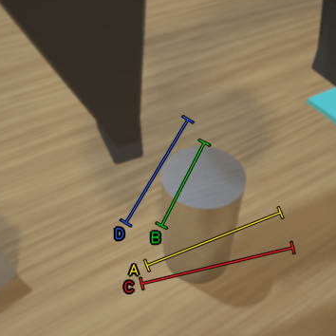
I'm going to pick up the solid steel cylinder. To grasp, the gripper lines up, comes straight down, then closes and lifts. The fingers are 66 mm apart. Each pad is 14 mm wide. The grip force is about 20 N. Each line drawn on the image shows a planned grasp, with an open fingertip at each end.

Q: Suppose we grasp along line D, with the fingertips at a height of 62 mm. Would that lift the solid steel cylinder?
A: No.
